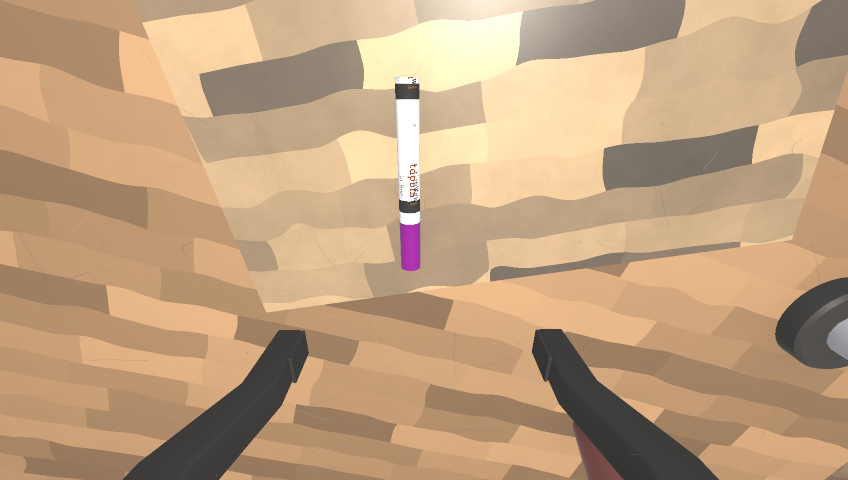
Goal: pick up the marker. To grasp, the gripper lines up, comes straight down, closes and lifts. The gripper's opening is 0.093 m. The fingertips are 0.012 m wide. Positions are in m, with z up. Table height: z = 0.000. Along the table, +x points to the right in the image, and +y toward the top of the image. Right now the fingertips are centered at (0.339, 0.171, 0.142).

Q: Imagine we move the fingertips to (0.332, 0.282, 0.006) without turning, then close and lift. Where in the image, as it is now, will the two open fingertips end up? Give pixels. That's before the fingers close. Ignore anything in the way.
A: (335, 60) and (479, 60)

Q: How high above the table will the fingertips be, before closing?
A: 0.006 m

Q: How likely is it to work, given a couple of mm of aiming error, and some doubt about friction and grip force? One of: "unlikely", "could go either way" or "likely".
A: unlikely
